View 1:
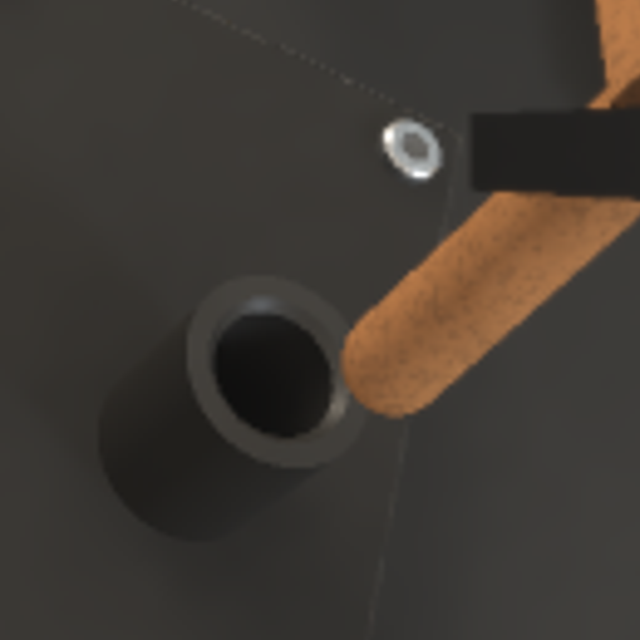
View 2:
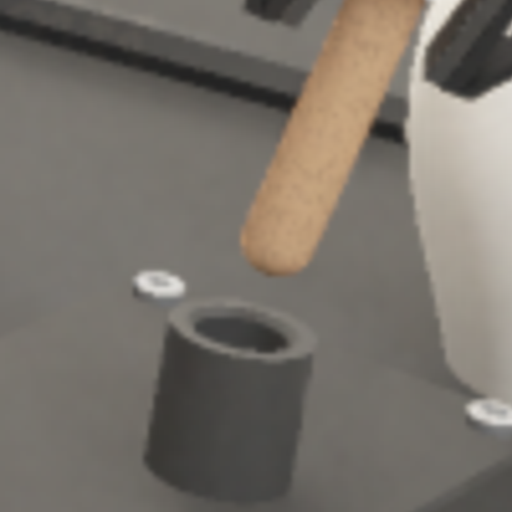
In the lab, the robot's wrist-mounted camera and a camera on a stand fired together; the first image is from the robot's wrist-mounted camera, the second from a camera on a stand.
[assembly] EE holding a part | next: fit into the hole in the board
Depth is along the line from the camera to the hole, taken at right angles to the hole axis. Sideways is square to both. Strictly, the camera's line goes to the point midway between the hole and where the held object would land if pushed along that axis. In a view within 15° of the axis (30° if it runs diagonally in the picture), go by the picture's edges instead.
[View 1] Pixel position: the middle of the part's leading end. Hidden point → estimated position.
(362, 390)
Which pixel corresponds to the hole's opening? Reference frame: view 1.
(279, 369)
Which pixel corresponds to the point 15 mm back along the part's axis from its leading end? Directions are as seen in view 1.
(500, 264)
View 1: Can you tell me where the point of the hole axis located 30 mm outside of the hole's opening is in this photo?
(496, 187)
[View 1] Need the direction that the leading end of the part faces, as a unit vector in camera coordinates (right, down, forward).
[-0.59, 0.63, 0.50]
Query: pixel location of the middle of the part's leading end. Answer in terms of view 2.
(263, 272)
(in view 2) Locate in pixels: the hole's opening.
(242, 328)
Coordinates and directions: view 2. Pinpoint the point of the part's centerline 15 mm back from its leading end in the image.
(323, 137)
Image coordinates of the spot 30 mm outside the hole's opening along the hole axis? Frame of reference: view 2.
(292, 54)
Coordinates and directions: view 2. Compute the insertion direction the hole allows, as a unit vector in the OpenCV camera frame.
[-0.10, 0.95, 0.30]
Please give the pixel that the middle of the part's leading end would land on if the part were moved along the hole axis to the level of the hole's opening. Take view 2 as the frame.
(249, 349)
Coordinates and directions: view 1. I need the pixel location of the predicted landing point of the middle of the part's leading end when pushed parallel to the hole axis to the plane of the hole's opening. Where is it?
(306, 434)
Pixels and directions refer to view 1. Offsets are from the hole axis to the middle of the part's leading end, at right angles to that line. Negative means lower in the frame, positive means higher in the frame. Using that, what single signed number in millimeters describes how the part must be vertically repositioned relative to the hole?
+4.8 mm
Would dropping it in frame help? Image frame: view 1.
No
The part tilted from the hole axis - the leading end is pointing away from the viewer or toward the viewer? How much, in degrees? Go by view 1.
17 deg toward
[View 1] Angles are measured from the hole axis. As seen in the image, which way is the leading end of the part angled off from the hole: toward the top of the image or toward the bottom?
bottom
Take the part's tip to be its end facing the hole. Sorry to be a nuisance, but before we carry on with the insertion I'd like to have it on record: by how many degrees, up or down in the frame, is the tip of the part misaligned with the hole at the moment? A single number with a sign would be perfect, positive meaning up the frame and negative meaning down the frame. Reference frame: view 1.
-3°
